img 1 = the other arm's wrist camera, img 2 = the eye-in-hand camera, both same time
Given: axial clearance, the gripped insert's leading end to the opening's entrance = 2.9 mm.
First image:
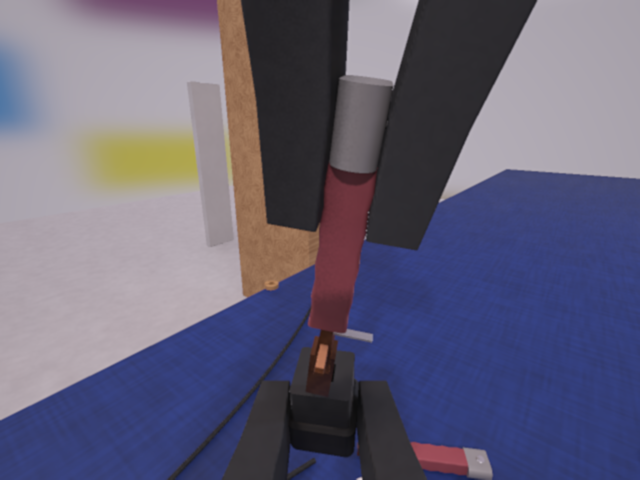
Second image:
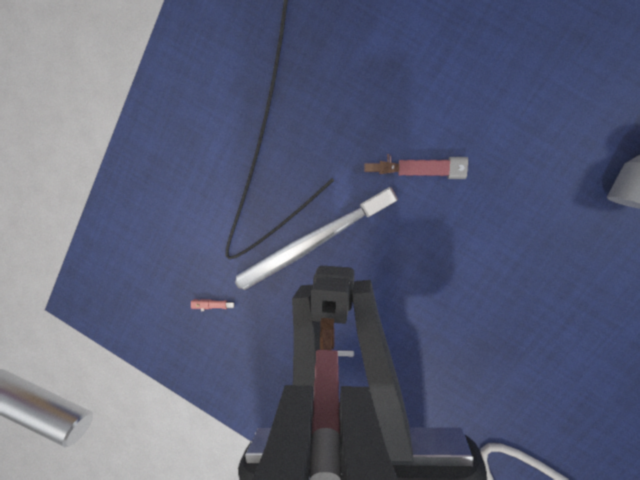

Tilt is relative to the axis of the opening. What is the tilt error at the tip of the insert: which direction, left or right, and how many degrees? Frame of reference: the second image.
Left, 8°
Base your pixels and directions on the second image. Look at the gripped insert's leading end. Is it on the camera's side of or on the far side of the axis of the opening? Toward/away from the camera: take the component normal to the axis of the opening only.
Far side
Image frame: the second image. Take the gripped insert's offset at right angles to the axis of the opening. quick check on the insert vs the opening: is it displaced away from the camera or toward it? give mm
away from the camera, 6.6 mm
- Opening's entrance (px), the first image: (324, 371)
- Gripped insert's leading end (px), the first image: (318, 385)
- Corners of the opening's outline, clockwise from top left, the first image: (315, 361), (336, 363), (333, 382), (311, 379)
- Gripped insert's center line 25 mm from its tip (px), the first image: (330, 312)
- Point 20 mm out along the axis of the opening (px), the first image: (322, 316)
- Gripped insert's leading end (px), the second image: (327, 323)
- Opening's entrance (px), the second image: (328, 306)
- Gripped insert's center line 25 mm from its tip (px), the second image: (326, 362)
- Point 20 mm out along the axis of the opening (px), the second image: (321, 333)
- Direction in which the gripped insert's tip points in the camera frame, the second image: [0.02, -0.34, 0.94]
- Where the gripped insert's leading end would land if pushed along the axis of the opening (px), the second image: (328, 319)
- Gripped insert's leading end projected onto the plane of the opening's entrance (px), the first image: (319, 392)
